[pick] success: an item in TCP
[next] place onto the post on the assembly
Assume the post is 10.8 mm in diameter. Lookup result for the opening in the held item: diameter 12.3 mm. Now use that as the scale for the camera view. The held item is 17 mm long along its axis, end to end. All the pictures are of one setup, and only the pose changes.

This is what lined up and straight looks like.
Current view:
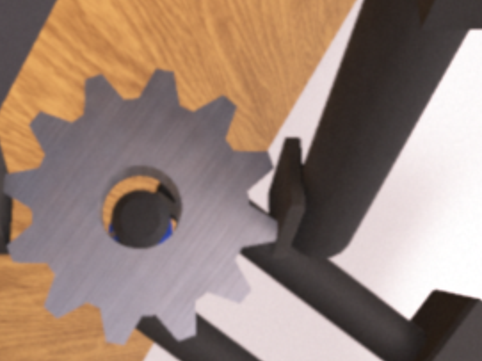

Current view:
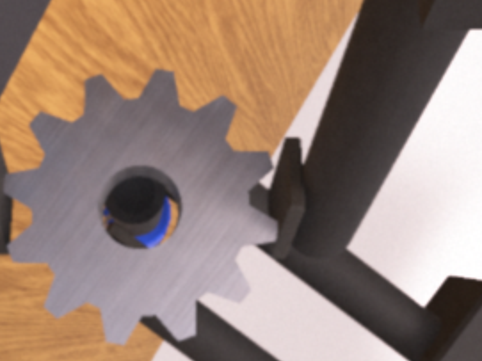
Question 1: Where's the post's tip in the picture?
[133, 191]

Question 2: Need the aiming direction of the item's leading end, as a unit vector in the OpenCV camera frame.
[0.03, -0.02, 1.00]

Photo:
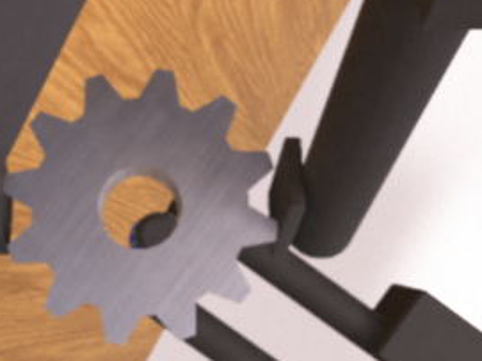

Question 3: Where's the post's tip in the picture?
[157, 234]

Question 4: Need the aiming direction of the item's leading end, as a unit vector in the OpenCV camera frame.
[0.03, -0.02, 1.00]

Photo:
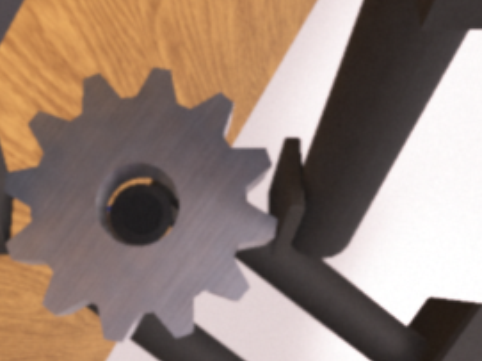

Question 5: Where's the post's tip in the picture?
[141, 213]

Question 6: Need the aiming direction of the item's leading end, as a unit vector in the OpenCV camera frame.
[0.09, 0.02, 1.00]
